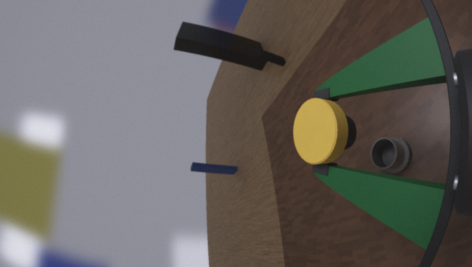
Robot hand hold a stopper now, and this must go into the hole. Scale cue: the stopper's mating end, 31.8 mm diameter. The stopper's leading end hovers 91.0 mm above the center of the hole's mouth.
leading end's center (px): (343, 132)
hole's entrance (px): (383, 153)
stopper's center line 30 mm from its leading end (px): (316, 131)
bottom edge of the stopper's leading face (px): (341, 149)
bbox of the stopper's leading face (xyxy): [331, 115, 356, 149]
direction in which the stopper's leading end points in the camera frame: [0.95, 0.02, 0.30]
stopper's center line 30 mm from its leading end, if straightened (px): (318, 126)
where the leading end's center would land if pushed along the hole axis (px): (385, 144)

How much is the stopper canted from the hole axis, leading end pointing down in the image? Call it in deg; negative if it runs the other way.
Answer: -7

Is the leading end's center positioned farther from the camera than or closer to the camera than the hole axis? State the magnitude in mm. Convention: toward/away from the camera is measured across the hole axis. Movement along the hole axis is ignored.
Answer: closer, 0.7 mm
